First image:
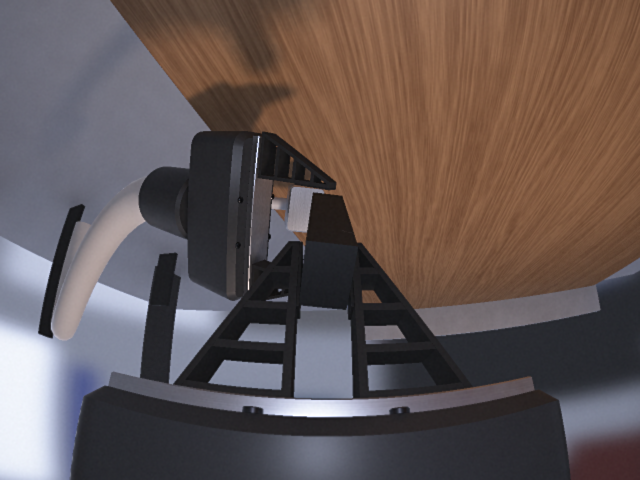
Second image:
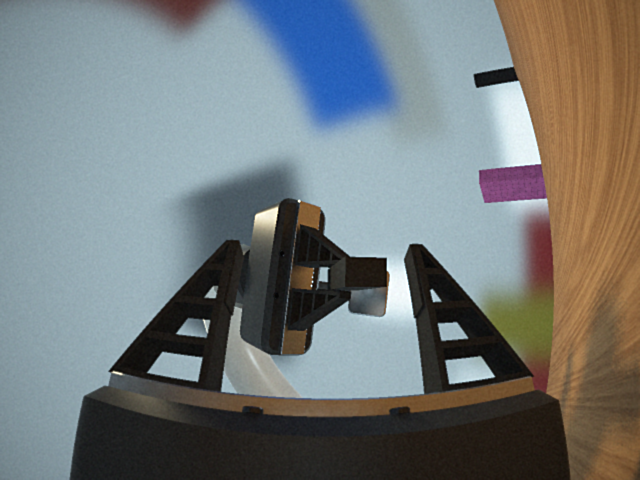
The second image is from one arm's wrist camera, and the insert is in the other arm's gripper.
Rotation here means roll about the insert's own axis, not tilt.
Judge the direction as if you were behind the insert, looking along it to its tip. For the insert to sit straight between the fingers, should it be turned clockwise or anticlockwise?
Anticlockwise

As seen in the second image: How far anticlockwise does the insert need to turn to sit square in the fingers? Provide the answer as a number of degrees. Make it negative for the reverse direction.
-6
